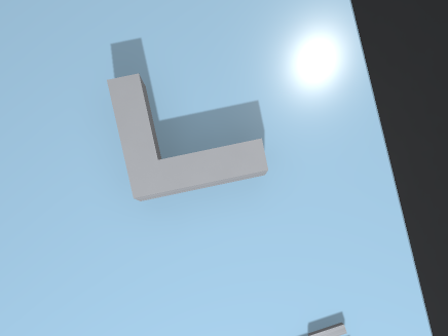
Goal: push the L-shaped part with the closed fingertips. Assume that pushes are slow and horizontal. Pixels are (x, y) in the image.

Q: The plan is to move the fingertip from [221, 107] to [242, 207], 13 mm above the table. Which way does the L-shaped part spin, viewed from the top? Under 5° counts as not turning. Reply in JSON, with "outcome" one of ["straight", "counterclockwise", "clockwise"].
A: {"outcome": "clockwise"}
